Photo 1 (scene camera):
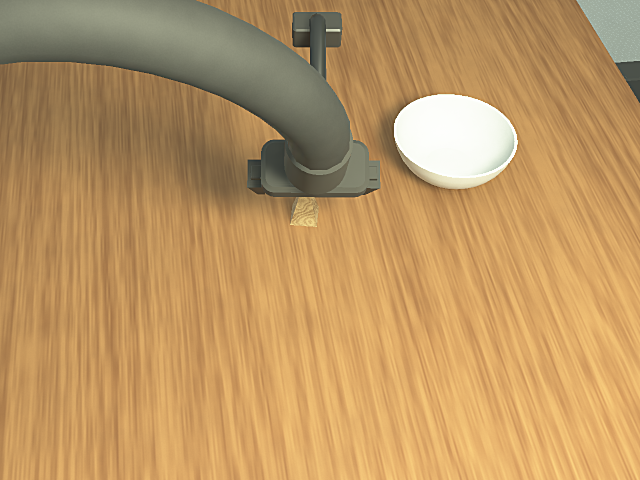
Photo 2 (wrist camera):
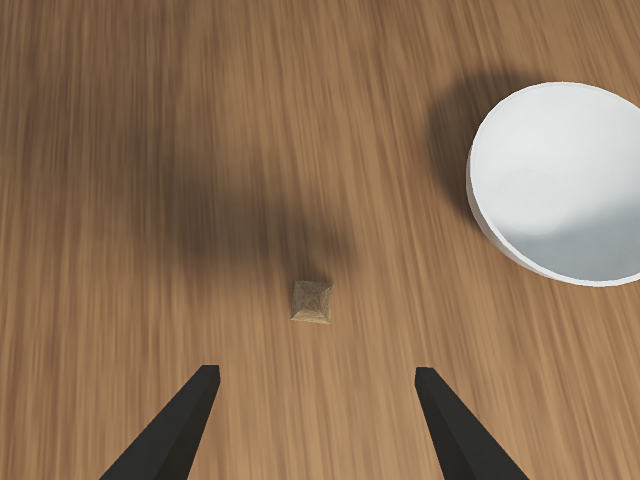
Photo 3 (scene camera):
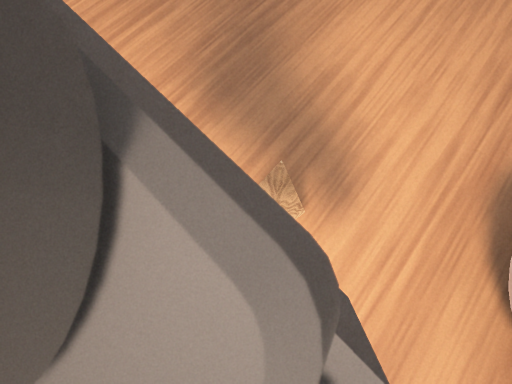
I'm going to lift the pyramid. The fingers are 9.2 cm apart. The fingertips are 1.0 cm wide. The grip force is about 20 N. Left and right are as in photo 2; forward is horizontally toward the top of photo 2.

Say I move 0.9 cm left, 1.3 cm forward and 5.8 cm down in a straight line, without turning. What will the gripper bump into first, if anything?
Nothing
